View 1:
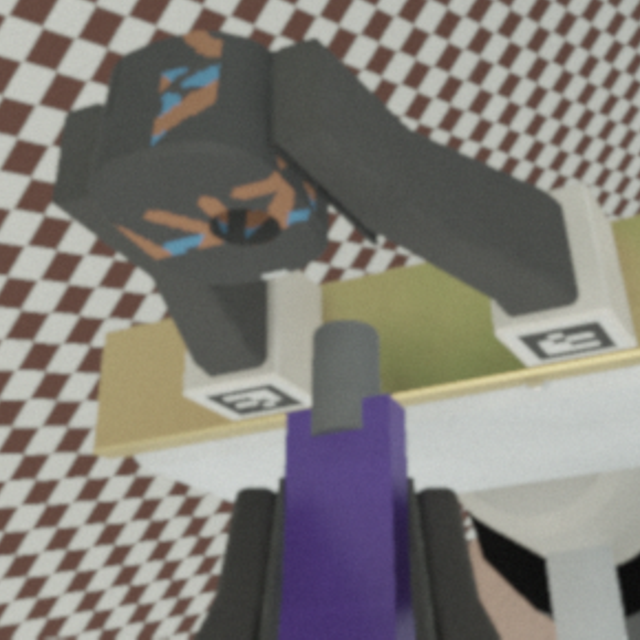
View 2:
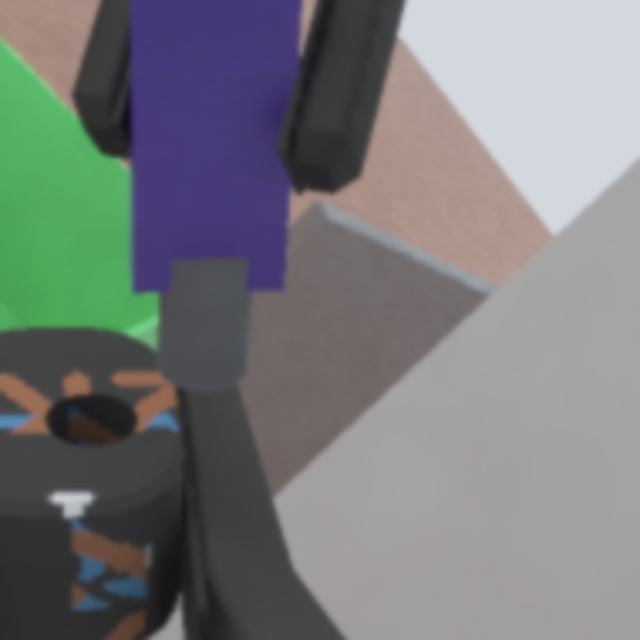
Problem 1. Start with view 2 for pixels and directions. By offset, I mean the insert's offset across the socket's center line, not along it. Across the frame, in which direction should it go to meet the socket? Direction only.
left
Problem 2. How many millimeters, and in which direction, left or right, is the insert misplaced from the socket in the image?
9 mm, right
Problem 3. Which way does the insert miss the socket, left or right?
right
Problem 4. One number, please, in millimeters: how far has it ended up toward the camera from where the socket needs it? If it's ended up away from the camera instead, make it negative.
+8 mm
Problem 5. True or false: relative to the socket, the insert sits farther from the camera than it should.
False
